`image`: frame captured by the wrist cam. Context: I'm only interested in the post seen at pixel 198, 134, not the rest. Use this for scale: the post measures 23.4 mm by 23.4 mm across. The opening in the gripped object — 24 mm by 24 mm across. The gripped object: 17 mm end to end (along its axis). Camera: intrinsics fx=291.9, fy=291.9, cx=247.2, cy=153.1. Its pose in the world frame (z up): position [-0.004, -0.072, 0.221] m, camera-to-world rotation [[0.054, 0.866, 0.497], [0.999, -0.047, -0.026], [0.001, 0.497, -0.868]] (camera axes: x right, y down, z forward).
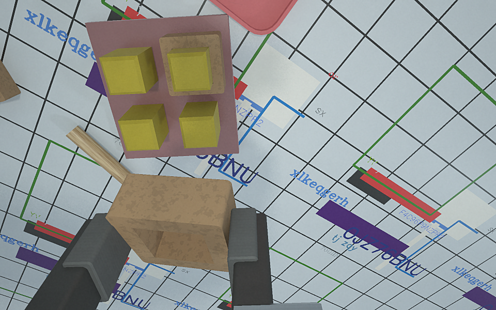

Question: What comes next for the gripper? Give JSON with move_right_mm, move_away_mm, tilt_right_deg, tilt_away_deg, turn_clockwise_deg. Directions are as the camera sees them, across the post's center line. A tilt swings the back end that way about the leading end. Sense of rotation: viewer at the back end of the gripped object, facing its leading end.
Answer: {"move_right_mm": -6.0, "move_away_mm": 15.3, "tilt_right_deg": 1, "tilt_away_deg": -20, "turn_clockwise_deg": 0}
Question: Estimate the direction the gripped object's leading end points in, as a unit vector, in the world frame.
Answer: [-0.31, 0.15, -0.94]
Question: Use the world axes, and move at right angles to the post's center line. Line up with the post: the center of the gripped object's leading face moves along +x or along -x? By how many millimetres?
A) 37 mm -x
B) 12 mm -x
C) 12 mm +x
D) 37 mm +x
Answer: C
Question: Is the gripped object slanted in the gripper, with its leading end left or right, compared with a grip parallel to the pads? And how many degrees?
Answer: right, 8 deg
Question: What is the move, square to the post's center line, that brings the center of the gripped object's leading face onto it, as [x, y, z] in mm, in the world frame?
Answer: [11.8, -11.4, 0.0]
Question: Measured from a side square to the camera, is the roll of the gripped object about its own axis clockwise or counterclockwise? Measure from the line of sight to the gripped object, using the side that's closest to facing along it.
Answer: counterclockwise
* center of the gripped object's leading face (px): (189, 205)
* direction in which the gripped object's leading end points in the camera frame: [0.13, -0.74, 0.65]
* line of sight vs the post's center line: 28 deg
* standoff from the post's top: 90 mm
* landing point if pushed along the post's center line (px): (212, 117)
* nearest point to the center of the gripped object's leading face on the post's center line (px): (166, 228)
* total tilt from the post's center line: 20 deg
